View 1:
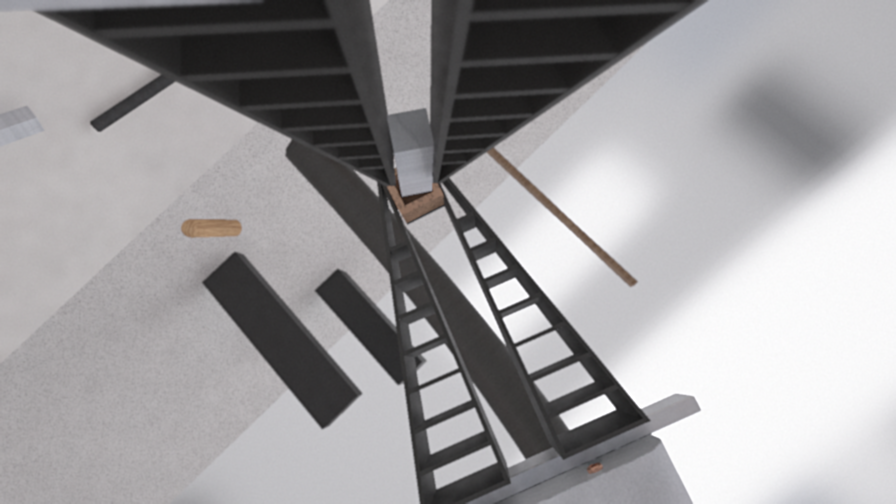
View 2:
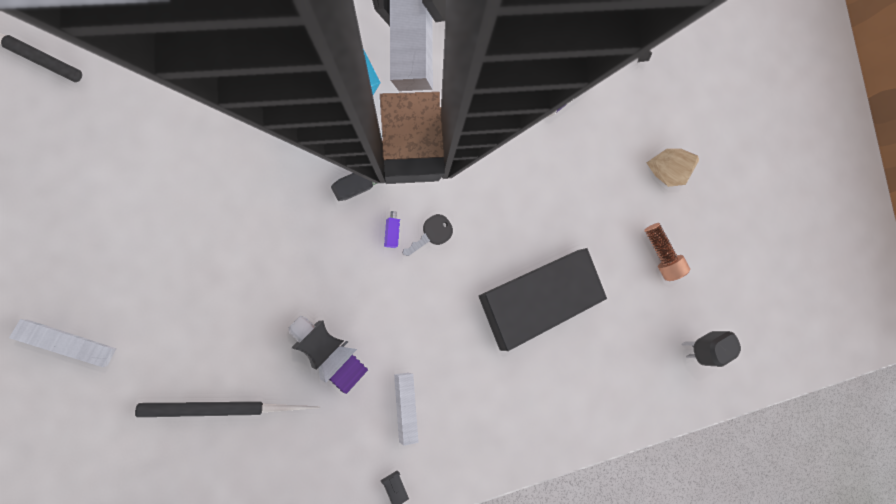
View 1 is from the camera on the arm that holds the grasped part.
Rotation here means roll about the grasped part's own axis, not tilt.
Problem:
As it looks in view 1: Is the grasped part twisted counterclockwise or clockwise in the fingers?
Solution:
counterclockwise
